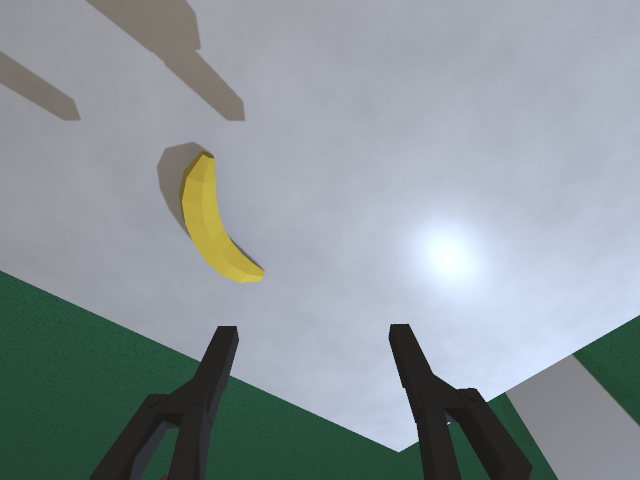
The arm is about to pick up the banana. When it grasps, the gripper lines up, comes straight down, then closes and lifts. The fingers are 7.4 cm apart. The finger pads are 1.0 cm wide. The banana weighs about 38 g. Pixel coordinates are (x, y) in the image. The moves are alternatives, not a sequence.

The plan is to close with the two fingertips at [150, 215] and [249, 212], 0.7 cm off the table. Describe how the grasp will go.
It's held firmly, and lifts cleanly.

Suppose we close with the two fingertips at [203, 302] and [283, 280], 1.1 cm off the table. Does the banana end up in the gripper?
No.

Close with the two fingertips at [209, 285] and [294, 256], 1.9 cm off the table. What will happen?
It slips out of the fingers as they lift.

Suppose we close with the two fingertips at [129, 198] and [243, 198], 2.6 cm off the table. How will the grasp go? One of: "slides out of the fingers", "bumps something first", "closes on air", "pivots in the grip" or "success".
closes on air
